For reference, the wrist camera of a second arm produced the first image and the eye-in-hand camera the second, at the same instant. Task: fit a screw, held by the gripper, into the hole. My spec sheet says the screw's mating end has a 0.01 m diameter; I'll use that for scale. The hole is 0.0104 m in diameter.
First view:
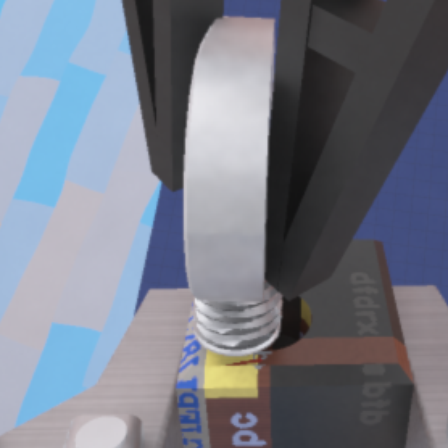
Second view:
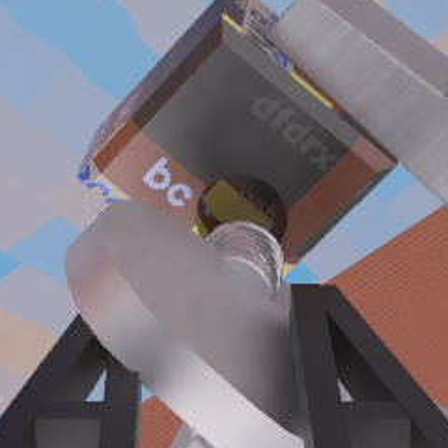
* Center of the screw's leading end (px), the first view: [237, 328]
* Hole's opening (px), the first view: [268, 317]
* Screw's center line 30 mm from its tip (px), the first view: [240, 70]
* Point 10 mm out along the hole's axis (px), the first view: [266, 250]
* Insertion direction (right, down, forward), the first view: [-0.01, 0.87, 0.49]
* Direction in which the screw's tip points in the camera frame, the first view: [-0.06, 0.92, 0.39]
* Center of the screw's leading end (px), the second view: [241, 261]
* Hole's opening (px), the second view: [240, 217]
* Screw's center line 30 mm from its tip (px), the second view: [199, 373]
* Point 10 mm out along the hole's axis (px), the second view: [233, 258]
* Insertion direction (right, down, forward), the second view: [0.12, -0.37, 0.92]
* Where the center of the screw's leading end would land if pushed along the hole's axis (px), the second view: [242, 255]
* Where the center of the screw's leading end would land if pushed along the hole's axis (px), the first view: [237, 338]
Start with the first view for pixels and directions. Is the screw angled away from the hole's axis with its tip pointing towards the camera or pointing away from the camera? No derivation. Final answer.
Towards
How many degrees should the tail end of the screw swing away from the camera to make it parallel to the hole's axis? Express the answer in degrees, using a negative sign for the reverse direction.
-6
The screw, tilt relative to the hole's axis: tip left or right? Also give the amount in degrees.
Left, 3°
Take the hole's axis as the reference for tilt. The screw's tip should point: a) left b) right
b
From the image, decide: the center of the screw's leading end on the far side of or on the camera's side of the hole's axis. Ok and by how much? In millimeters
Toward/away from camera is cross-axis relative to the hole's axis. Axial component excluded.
Camera's side, 2.9 mm
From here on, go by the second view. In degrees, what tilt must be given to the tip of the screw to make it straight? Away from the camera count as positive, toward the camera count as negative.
-5°
